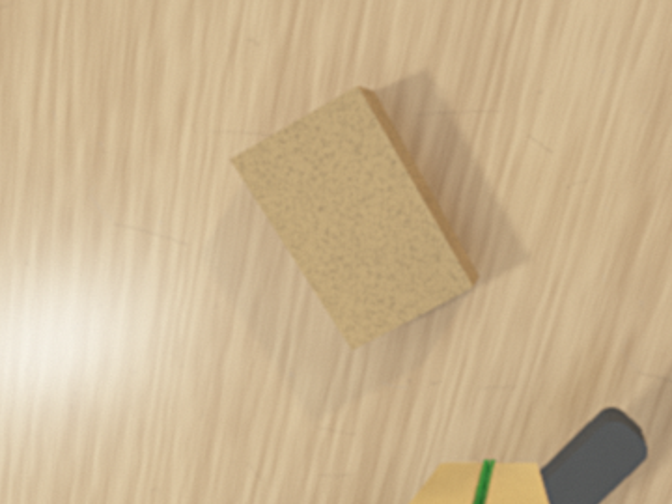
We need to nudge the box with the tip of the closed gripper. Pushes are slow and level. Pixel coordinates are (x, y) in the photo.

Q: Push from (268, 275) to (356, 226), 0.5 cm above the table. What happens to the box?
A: It slides along with almost no turn.

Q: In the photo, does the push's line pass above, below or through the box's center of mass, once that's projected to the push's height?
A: Through it

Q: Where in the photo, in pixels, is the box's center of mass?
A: (363, 221)
